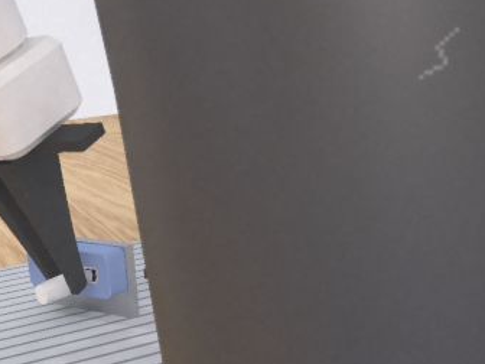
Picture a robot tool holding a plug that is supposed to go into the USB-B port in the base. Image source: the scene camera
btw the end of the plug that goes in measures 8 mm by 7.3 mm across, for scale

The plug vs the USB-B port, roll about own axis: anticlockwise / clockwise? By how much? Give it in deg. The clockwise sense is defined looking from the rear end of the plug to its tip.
Unclear from this view: probably between 2.0 degrees clockwise and 35.0 degrees anticlockwise. A closer look or another angle would help.

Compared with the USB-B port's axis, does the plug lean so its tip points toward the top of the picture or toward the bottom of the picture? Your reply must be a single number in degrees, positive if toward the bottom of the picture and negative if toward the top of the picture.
0.4

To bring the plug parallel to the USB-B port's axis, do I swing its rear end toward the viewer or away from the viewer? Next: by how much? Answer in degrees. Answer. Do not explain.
0.0 degrees

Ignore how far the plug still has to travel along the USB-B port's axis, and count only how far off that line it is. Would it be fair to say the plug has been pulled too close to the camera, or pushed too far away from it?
pulled

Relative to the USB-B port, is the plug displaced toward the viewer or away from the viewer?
Toward the viewer
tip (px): (87, 275)
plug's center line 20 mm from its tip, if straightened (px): (64, 285)
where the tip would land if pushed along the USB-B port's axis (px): (94, 272)
